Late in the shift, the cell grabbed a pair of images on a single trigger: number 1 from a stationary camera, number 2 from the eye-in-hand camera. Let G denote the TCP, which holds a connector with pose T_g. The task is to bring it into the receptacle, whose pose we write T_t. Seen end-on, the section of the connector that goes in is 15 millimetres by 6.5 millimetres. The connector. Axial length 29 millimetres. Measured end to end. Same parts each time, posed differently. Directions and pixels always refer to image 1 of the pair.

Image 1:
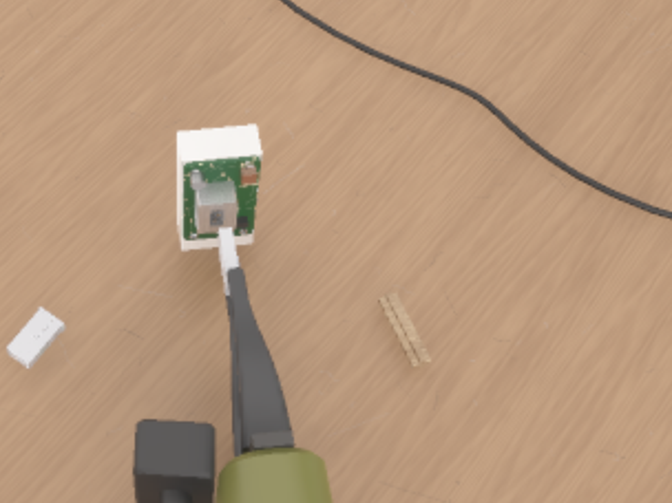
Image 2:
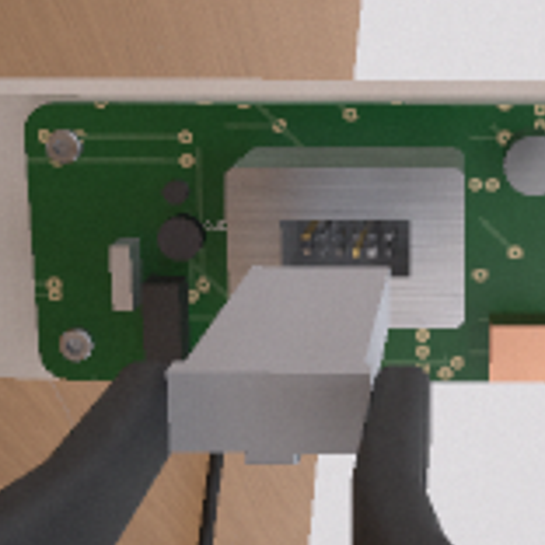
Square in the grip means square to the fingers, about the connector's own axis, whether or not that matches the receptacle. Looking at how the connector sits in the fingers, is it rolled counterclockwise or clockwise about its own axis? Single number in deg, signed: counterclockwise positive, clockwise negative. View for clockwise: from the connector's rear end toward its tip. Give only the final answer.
0
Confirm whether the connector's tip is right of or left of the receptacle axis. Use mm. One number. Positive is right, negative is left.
2.3
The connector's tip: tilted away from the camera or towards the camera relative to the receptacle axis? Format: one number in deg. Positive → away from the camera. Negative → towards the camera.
0
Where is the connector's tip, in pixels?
(224, 235)
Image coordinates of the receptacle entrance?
(217, 218)

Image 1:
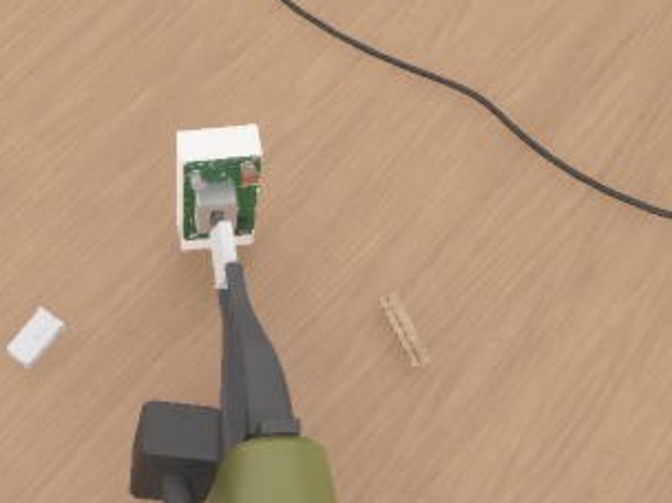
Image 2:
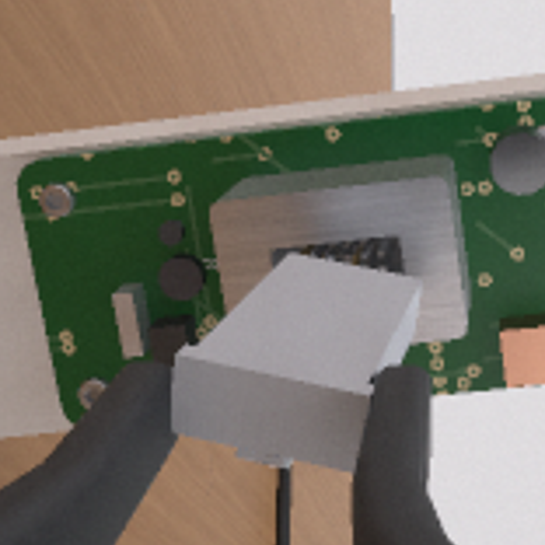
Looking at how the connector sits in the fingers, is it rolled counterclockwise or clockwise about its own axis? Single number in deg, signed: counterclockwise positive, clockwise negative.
-8
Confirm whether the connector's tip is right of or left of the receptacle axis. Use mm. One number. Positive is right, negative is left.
0.7
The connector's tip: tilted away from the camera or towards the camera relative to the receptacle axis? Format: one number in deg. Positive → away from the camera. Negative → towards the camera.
-5
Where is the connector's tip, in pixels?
(220, 228)
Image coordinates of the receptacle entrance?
(217, 218)

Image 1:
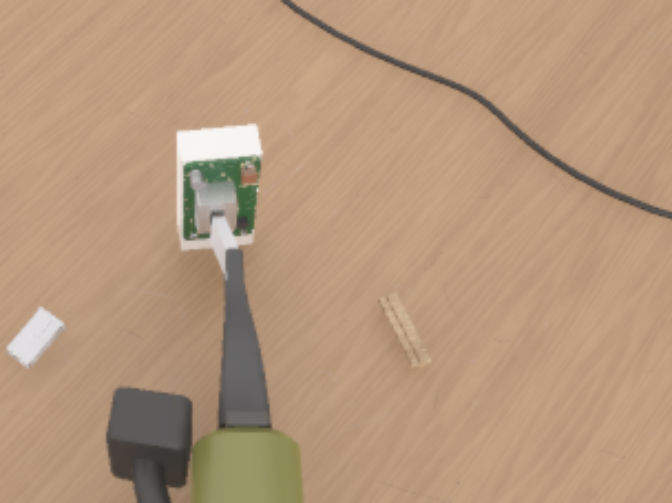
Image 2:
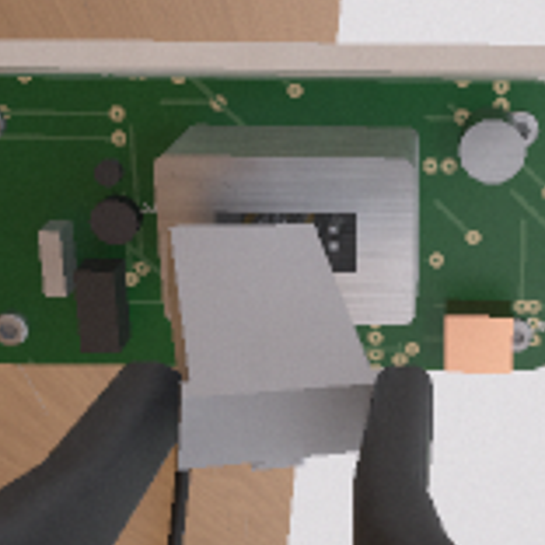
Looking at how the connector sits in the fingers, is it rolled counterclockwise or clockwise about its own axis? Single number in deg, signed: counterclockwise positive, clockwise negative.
-9
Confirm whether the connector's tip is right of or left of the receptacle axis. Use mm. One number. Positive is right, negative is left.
-0.8
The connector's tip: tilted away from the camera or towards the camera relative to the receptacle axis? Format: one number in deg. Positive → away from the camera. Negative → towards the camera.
18
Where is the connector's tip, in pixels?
(217, 228)
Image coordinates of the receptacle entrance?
(217, 218)

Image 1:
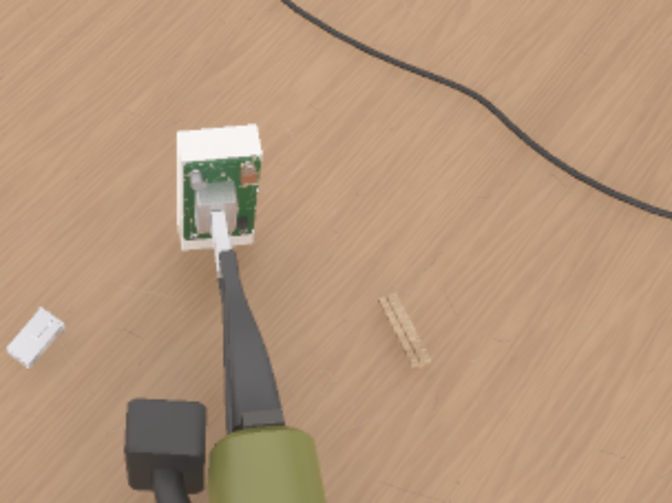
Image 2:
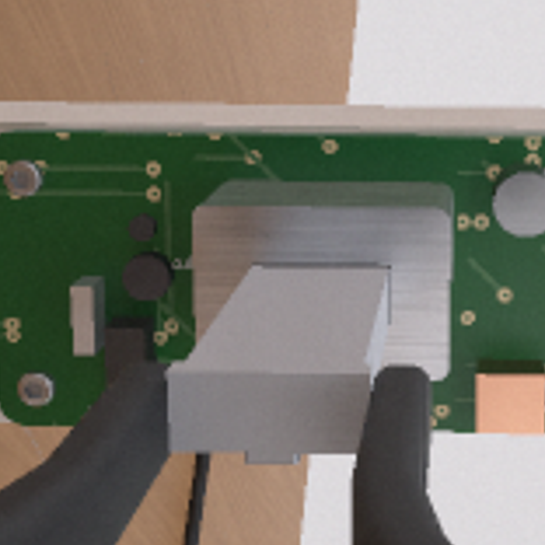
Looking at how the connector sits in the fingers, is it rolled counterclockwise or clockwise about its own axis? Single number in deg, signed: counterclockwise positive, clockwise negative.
0
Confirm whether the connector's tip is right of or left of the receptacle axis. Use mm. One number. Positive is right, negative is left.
0.0
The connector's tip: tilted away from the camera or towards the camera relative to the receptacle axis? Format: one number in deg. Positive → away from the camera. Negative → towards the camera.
0
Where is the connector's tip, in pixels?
(217, 218)
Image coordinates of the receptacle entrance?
(217, 218)

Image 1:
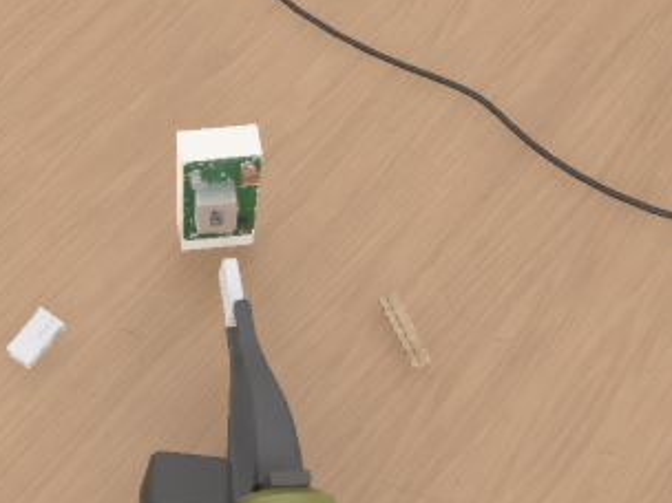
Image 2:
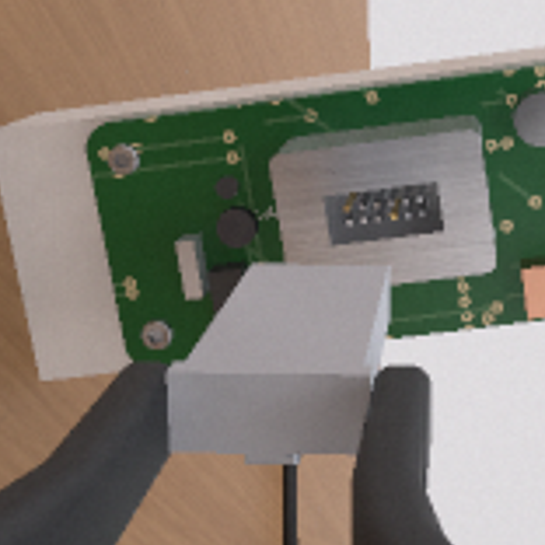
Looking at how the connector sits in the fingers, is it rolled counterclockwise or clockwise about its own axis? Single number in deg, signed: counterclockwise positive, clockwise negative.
0
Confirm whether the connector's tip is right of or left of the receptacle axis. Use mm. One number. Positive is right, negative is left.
1.2
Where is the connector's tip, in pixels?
(227, 265)
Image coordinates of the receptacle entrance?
(217, 218)
